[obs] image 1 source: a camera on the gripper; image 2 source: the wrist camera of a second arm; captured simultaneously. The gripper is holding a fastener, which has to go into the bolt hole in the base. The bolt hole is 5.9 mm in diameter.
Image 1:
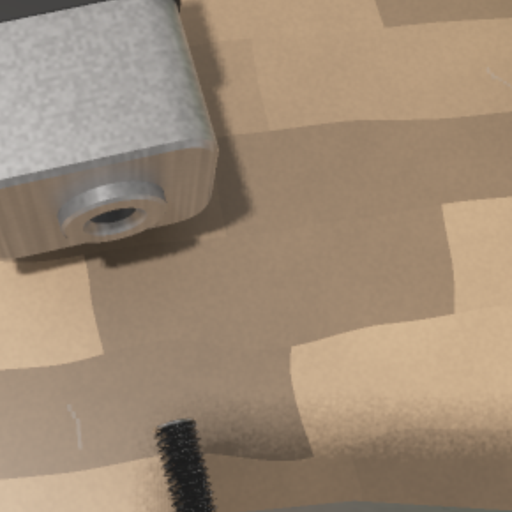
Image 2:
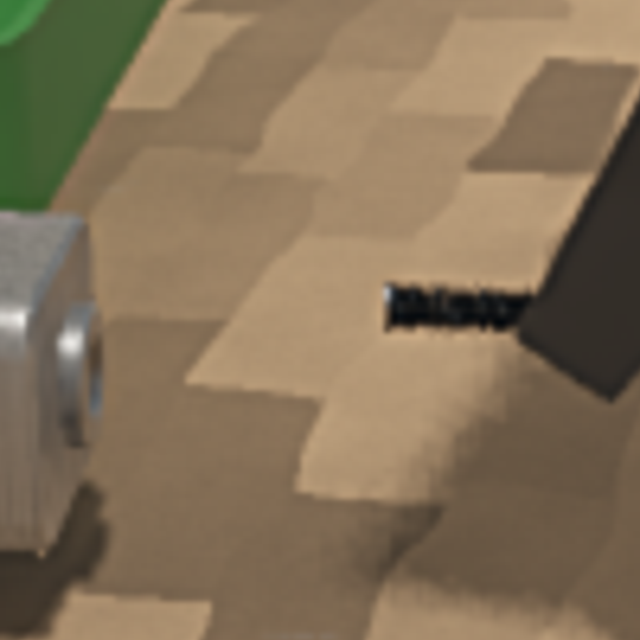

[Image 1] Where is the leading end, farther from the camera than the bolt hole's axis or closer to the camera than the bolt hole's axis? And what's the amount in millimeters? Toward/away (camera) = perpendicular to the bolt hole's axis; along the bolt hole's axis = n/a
closer, 8 mm

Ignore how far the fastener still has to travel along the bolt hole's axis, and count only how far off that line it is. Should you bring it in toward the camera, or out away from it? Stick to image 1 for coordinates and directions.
Out away from it
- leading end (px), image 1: x=173, y=423
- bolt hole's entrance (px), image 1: x=115, y=222
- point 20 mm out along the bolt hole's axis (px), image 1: x=153, y=378
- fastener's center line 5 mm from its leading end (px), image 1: x=185, y=470
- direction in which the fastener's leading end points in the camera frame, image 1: [-0.23, -0.92, 0.33]
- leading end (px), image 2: x=384, y=306
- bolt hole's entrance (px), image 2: x=96, y=377
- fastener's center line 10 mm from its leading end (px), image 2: x=497, y=310
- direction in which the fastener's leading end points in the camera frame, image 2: [-0.97, -0.02, 0.25]
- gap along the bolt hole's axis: 27 mm
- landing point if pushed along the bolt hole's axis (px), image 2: x=93, y=299
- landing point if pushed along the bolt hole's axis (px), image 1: x=117, y=197

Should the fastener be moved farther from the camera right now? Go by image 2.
Yes

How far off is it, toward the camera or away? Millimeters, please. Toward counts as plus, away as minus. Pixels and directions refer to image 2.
+2 mm

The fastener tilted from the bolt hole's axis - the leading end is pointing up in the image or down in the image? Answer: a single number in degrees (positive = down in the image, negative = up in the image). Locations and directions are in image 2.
-1
